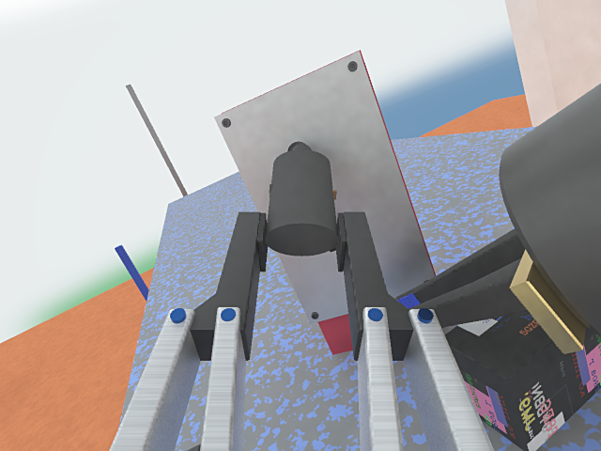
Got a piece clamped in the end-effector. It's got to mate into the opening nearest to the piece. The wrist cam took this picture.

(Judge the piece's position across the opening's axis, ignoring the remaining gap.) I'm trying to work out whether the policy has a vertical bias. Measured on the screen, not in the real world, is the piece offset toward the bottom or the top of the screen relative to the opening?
Top
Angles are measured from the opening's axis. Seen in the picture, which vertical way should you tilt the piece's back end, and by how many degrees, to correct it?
Up, 20°
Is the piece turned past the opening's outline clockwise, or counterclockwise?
clockwise
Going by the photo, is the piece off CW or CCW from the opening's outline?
It's off 24° CW.
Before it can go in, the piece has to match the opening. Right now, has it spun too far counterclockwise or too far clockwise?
clockwise
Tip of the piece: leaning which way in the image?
Left
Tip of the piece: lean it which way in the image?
Right
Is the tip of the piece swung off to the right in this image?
No.
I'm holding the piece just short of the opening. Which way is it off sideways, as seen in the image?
Right.
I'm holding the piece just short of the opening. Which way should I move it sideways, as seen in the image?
Left.
